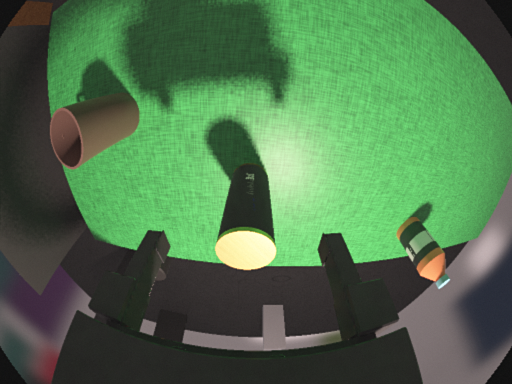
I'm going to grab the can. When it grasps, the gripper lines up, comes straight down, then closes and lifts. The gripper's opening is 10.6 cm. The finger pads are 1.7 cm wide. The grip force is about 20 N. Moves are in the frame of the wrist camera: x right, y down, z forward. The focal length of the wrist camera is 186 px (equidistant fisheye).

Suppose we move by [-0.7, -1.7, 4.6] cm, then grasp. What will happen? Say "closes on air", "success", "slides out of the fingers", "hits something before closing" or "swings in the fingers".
slides out of the fingers
